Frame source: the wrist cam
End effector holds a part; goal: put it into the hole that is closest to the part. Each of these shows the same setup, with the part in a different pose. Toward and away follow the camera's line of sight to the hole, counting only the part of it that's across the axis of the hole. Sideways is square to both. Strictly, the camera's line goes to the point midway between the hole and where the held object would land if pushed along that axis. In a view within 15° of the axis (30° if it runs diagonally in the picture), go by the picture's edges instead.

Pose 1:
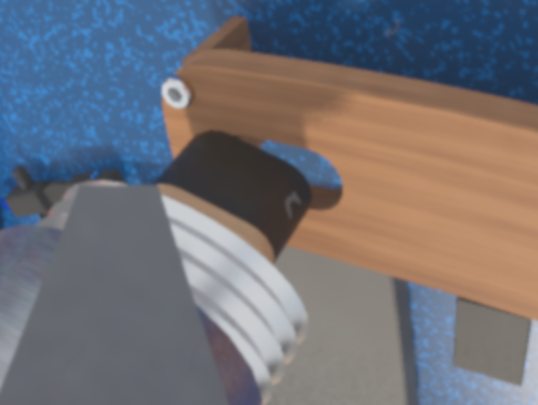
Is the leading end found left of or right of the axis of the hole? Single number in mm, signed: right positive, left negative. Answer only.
-3.7

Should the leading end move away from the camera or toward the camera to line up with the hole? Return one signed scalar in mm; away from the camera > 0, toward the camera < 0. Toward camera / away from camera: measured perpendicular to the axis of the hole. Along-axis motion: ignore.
-3.4

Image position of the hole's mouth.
[278, 172]

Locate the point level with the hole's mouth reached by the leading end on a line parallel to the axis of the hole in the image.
[253, 169]

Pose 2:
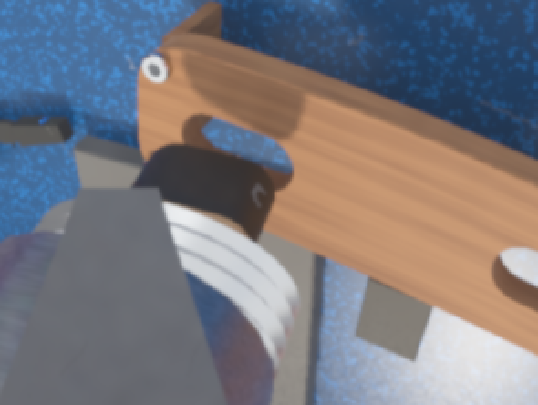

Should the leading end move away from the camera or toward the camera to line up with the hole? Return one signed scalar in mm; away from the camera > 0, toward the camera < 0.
2.1

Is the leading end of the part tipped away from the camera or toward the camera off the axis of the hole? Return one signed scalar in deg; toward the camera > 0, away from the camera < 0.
-7.4

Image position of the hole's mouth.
[235, 152]

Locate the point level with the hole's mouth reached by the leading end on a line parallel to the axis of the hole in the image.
[240, 146]

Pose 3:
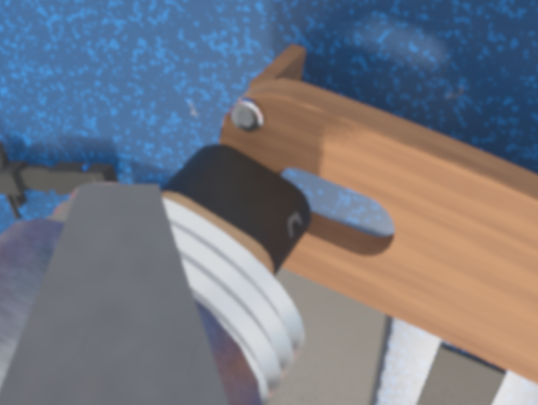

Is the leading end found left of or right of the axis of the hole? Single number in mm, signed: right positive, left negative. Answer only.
-13.3

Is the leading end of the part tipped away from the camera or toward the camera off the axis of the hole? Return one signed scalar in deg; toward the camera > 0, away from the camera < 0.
2.2

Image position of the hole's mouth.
[329, 212]

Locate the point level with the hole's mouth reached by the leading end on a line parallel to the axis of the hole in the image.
[258, 183]

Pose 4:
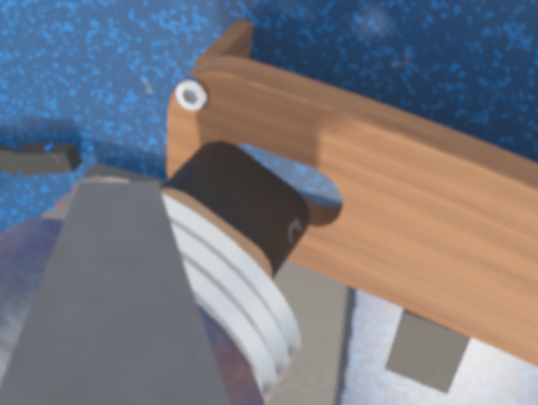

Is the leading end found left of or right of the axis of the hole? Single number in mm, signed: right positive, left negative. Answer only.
-3.3

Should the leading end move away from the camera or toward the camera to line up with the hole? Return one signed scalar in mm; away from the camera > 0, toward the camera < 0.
-2.4

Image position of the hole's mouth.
[278, 185]

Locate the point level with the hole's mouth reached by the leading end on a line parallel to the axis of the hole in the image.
[257, 182]

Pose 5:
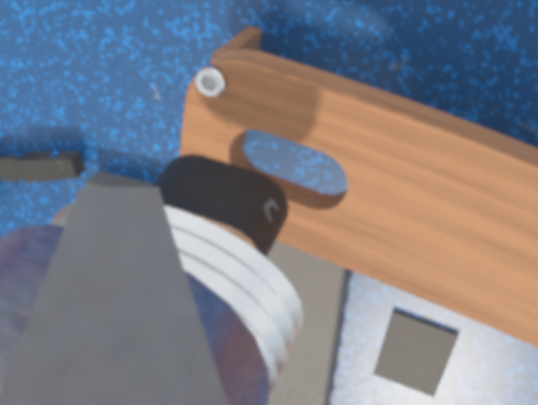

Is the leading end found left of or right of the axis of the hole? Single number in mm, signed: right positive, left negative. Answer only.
-6.1

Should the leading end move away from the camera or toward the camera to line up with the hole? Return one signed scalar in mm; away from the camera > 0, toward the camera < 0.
-3.8

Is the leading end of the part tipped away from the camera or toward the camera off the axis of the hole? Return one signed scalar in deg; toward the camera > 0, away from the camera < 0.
1.8

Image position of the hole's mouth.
[286, 170]

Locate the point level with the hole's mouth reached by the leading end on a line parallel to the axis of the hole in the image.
[252, 162]

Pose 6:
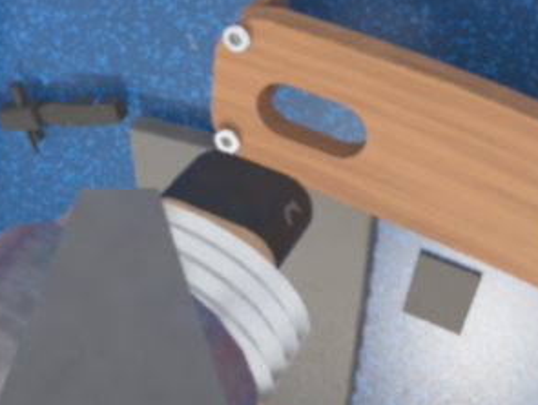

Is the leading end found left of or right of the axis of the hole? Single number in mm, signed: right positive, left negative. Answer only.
0.0

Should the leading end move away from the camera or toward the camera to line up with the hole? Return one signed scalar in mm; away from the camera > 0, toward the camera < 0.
0.0

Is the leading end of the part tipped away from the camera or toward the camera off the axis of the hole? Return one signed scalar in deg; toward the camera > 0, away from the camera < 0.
0.0

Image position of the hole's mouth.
[310, 120]

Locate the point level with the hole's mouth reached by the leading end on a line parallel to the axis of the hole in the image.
[310, 120]

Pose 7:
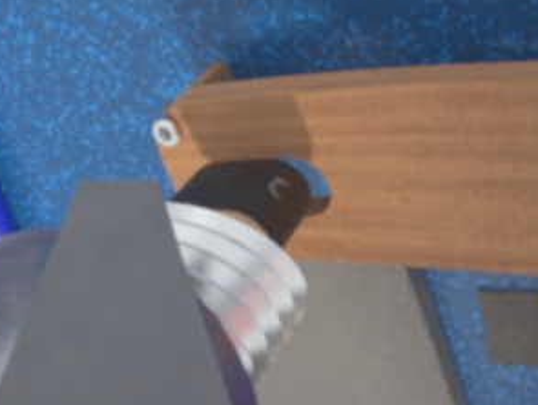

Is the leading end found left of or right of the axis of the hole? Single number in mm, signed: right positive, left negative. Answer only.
-2.3

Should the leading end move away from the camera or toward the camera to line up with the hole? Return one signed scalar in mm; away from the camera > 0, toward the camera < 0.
2.4

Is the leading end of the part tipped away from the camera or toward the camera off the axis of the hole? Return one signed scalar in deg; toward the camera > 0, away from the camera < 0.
-1.1

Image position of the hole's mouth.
[270, 188]

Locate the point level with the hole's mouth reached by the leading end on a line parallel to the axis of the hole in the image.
[265, 173]
